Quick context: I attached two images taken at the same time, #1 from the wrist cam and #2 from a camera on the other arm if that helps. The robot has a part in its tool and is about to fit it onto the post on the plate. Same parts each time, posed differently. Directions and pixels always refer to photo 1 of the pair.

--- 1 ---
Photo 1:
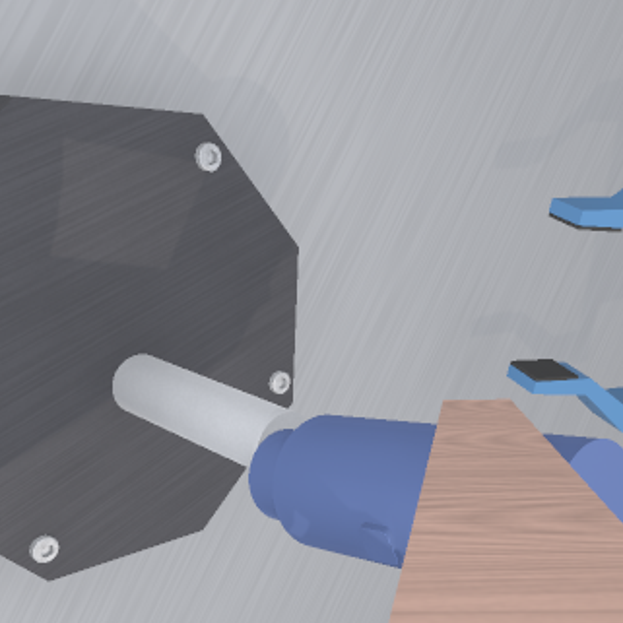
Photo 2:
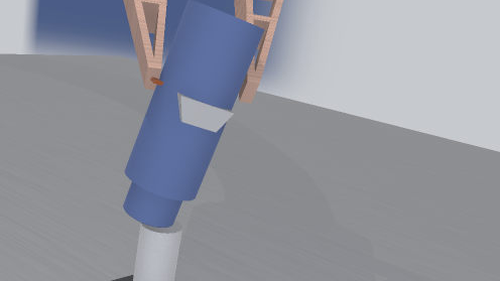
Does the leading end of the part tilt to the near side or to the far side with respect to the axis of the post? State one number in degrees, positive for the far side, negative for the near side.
7.8
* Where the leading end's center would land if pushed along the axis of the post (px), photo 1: (278, 471)
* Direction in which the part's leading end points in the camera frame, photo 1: [-0.74, -0.10, 0.66]

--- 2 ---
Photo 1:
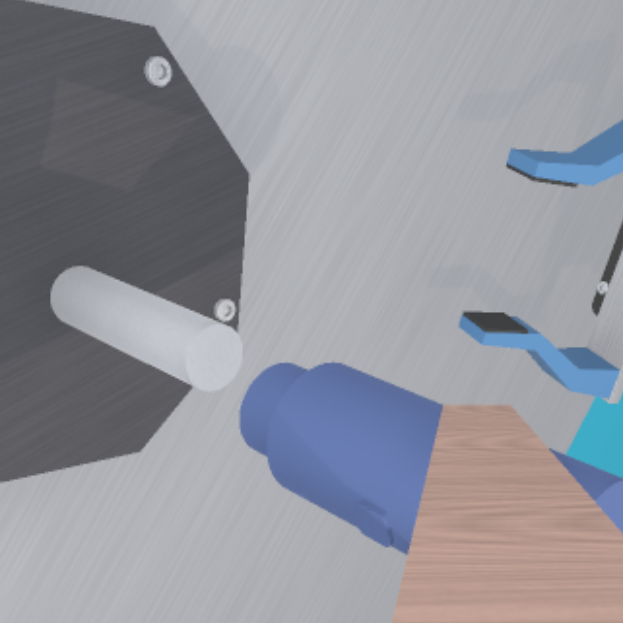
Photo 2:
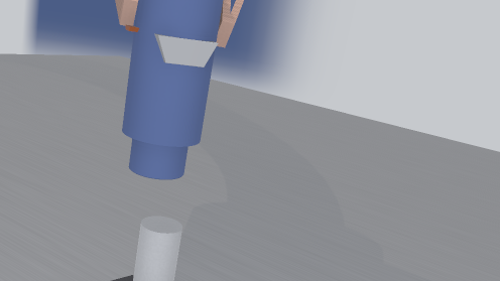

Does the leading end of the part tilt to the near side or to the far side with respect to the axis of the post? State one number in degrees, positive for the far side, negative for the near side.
0.0

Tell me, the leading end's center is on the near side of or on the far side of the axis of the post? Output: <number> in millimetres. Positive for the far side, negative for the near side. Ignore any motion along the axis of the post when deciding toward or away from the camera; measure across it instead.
2.2
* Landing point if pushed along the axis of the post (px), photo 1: (214, 378)
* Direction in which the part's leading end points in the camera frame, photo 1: [-0.76, -0.35, 0.55]
